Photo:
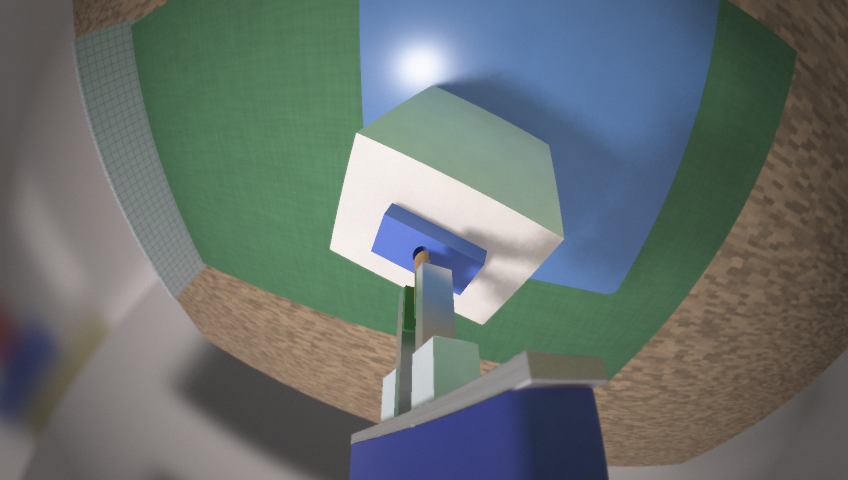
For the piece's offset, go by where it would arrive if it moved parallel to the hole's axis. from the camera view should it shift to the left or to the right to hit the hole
to the left

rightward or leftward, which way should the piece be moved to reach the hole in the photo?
leftward

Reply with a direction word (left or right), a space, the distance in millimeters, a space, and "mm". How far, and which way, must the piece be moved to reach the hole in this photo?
left 1 mm

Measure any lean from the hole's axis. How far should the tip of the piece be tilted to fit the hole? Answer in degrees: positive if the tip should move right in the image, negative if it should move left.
+19°

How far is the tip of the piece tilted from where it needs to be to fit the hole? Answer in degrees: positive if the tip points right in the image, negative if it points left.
-19°

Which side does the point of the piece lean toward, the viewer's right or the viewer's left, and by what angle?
The viewer's left, 19°
